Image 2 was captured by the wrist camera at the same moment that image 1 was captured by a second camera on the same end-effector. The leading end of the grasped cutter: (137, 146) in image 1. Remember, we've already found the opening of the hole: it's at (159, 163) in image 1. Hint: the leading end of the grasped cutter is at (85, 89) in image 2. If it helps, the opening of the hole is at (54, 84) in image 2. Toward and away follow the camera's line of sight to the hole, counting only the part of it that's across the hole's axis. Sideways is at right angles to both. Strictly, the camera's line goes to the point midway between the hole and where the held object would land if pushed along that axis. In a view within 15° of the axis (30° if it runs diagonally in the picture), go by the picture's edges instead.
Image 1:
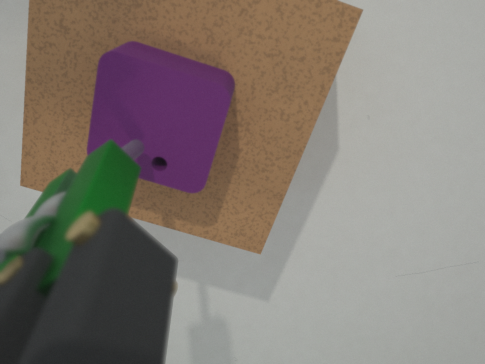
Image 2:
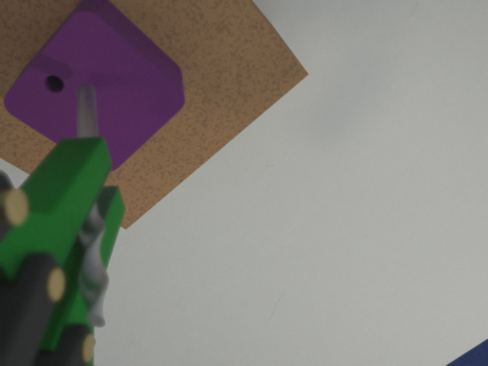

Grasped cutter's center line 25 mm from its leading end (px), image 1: (111, 167)
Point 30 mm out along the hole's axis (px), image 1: (134, 207)
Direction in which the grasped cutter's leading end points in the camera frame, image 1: [0.03, -0.30, 0.95]
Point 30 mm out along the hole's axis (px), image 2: (29, 133)
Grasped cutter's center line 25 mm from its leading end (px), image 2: (88, 139)
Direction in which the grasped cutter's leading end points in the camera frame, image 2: [-0.29, -0.67, 0.68]
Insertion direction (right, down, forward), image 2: [-0.16, -0.60, 0.78]
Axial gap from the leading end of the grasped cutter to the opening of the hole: 5.5 mm
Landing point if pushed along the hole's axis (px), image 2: (88, 82)
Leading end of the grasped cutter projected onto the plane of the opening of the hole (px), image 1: (141, 140)

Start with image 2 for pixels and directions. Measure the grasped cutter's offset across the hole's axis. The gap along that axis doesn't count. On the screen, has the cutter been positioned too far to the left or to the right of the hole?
It has been positioned too far to the right.

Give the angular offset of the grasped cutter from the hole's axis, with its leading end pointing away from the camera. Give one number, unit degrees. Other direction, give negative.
-1

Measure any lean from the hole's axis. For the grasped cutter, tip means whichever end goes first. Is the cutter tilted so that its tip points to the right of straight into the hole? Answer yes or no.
no

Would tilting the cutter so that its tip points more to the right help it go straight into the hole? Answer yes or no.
yes
